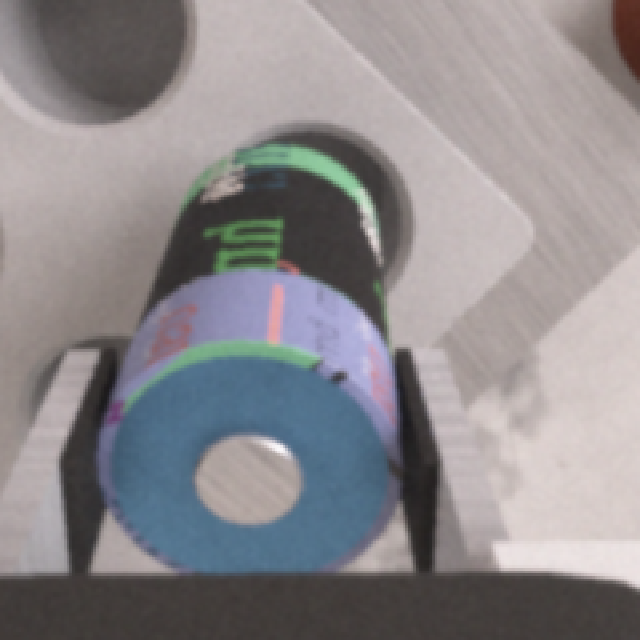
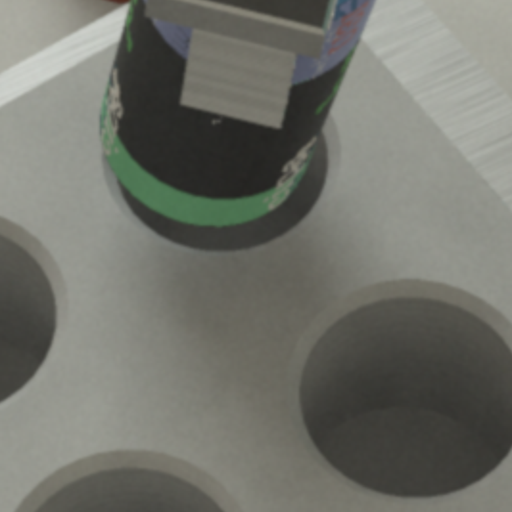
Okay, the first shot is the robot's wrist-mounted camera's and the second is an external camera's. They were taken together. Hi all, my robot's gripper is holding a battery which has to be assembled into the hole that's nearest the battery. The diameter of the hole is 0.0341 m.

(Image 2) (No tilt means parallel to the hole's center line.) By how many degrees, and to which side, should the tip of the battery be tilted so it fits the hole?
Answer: 10.4° to the right

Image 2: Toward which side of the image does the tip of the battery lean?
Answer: Left

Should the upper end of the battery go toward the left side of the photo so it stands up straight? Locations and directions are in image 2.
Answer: Yes

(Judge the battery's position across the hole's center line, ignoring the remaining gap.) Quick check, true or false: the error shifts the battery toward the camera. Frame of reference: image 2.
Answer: True

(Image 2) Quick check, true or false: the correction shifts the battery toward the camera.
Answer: False

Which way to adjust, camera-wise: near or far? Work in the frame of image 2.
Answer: Far.

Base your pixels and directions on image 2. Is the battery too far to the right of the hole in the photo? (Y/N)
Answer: N

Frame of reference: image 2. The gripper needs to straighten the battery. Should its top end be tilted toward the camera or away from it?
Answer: away
